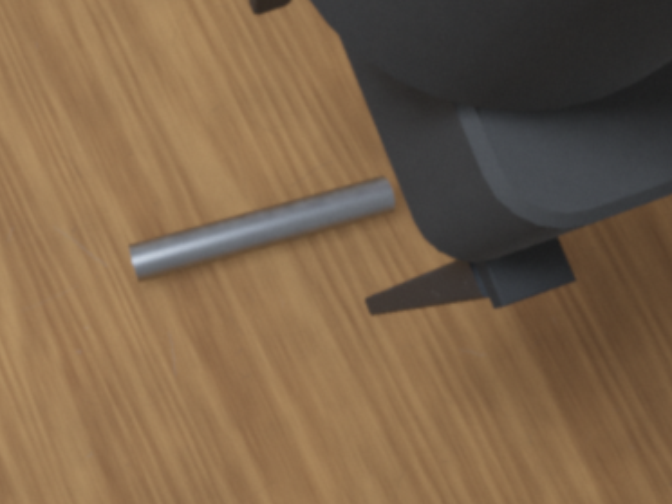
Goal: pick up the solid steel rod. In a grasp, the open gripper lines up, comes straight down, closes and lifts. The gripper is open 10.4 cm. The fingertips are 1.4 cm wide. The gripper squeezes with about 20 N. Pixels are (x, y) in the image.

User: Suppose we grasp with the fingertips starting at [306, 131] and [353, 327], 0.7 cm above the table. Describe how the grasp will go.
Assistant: It's held firmly, and lifts cleanly.
